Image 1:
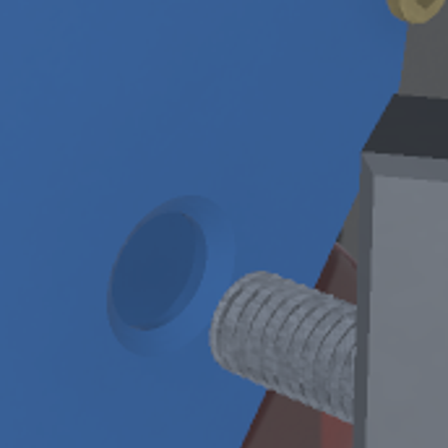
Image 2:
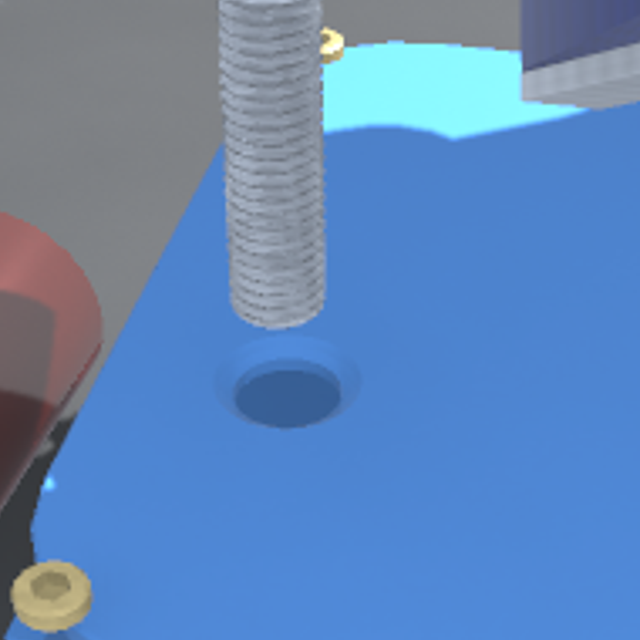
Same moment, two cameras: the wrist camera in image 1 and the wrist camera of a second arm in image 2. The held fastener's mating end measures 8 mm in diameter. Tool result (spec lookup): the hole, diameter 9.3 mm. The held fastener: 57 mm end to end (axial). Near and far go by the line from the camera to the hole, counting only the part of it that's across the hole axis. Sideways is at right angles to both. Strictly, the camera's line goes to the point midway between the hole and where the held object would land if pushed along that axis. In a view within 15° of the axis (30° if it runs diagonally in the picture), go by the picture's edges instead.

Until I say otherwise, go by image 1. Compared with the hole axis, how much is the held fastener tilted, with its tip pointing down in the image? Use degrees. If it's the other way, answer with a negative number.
0
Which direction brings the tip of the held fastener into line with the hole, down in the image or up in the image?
Up
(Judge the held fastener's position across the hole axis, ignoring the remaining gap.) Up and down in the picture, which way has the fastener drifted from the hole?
Down
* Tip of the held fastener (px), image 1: (246, 320)
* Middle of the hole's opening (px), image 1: (172, 276)
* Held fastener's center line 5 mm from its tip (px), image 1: (296, 340)
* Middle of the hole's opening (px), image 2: (287, 380)
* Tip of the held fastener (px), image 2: (278, 302)
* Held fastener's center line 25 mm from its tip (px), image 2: (270, 33)
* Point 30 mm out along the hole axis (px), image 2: (279, 68)
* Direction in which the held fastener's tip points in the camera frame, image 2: [-0.01, 0.78, 0.62]
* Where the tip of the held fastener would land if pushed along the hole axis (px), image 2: (280, 372)
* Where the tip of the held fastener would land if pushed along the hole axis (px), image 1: (174, 290)
